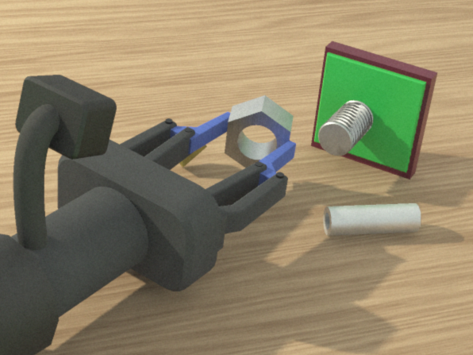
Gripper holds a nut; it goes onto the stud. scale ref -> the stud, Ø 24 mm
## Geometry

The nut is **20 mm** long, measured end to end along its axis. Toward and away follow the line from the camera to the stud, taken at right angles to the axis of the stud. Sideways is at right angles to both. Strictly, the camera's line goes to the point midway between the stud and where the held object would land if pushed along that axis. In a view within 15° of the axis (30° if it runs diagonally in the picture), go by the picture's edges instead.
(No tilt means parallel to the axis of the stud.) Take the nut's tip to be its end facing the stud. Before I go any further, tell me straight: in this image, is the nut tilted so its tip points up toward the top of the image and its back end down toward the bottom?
Yes
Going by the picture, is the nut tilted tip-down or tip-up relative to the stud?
tip-up
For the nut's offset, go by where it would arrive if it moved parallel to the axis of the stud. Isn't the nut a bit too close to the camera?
No
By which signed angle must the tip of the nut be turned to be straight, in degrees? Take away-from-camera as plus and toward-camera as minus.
-11.3°
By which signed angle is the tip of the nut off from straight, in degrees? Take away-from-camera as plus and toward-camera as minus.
+11.3°
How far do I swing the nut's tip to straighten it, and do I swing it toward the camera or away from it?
11.3°, toward the camera
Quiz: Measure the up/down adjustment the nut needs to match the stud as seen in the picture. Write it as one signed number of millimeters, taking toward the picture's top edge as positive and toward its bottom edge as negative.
-38.1 mm
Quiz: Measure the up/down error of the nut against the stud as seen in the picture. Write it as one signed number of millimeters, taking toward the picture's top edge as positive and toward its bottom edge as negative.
+38.1 mm
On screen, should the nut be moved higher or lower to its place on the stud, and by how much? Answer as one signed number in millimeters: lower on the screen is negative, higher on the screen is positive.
-38.1 mm
